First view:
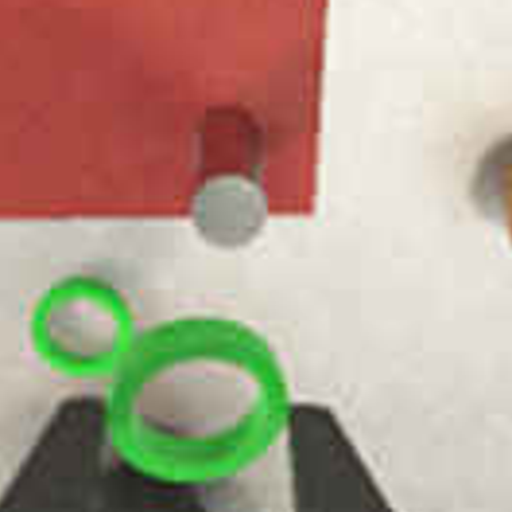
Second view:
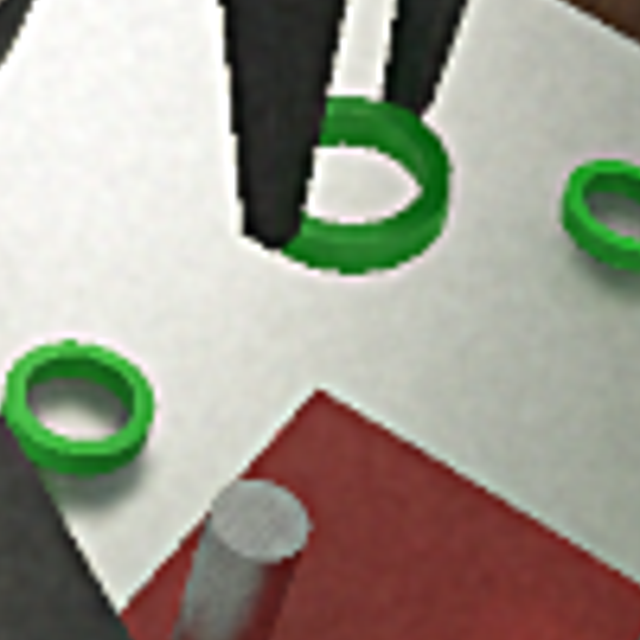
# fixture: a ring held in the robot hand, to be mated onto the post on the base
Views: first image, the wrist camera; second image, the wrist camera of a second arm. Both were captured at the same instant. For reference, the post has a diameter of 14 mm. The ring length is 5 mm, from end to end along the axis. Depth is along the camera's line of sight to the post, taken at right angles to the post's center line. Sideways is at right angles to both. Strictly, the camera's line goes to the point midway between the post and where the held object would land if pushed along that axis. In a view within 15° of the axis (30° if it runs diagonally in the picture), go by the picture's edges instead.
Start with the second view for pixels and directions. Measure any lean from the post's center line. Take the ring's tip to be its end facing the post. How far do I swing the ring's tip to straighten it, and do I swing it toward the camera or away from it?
5°, toward the camera
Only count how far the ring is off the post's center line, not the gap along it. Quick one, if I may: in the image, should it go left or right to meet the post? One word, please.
right
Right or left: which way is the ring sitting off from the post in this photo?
left
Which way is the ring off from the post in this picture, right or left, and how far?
Left, 2 mm
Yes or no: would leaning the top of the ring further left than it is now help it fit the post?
no
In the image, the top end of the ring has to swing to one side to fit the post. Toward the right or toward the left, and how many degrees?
Toward the right, 9°
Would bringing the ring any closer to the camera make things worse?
No
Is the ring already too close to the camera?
No
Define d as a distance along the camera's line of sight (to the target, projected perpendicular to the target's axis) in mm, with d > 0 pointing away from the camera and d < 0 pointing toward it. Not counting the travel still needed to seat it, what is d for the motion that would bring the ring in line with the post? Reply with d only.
-6
